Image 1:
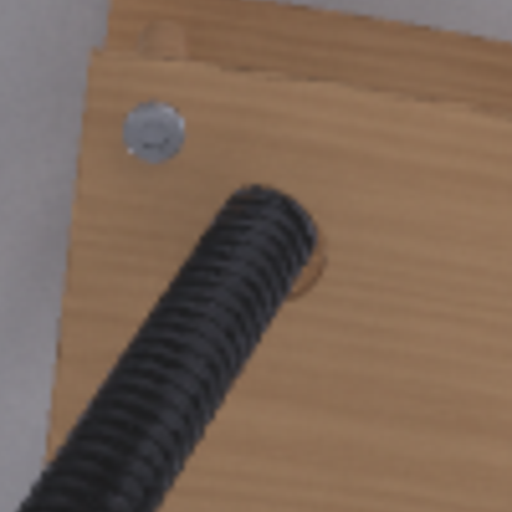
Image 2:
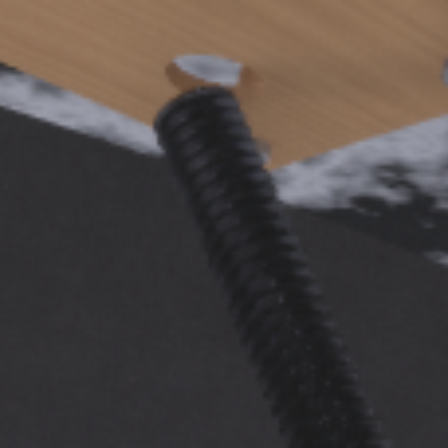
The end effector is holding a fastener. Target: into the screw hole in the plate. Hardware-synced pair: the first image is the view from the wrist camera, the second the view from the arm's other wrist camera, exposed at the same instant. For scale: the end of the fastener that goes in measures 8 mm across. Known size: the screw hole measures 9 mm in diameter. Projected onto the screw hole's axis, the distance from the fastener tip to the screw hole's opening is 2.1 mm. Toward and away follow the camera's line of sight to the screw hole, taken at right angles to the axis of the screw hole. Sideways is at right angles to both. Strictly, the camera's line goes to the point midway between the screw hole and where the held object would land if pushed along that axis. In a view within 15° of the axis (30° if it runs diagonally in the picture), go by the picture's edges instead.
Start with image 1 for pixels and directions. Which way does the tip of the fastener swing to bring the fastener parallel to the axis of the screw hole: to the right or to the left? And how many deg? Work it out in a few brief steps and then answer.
Tip at (271, 223)
20 mm back along its center line: (160, 396)
If it were straight, that would be at (283, 314)
The difference has a component of 134.2 px to the left
At about 14.93 px/mm, that's 134.2 / 14.93 = 9.0 mm
Its back end leans asin(9.0 / 20) = 27° that way, so its tip points to the right
Answer: Left, 27°
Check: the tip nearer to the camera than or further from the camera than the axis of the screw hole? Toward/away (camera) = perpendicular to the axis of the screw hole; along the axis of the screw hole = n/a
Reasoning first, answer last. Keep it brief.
Image 1: tip at (271, 223), screw hole at (269, 252)
Image 2: tip at (193, 111), screw hole at (215, 80)
Let g be the gap along the axis, d the offset away from image 1's camera, and s the offset to the right in image 1
s ≈ 0.5 mm
In image 1 it looks -2.2 mm out along the axis: 0.32 g + 0.95 d - 0.01 s = -2.2
In image 2 it looks 3.1 mm out along the axis: 0.9 g - 0.43 d - 0.11 s = 3.1
Solving: g = 2.1 mm, d = -3.0 mm
Answer: Nearer
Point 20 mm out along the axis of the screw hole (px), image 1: (280, 346)
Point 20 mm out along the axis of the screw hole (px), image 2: (162, 292)
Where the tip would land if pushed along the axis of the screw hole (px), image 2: (198, 90)
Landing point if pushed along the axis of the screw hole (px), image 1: (270, 215)
